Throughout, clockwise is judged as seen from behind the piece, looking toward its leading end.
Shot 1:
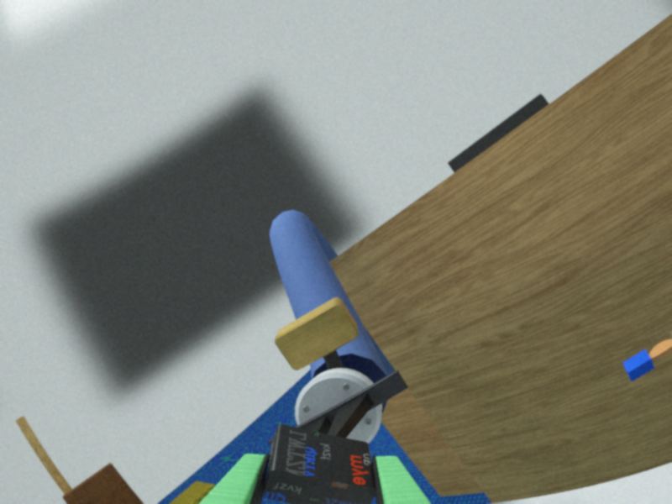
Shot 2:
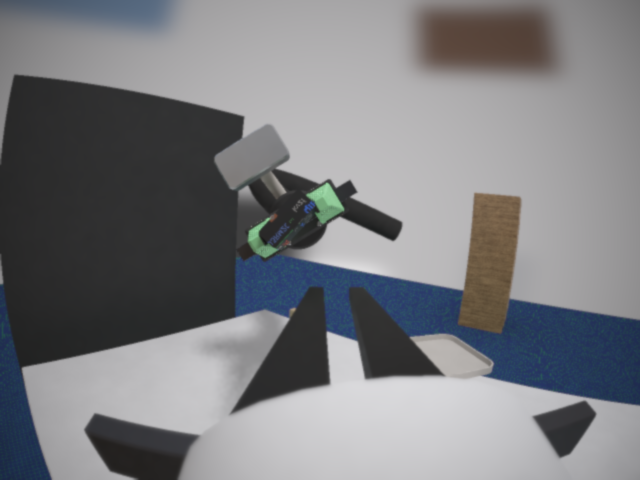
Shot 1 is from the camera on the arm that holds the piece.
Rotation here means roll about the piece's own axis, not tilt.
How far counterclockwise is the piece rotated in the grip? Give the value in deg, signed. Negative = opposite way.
-17
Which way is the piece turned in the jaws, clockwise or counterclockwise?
clockwise
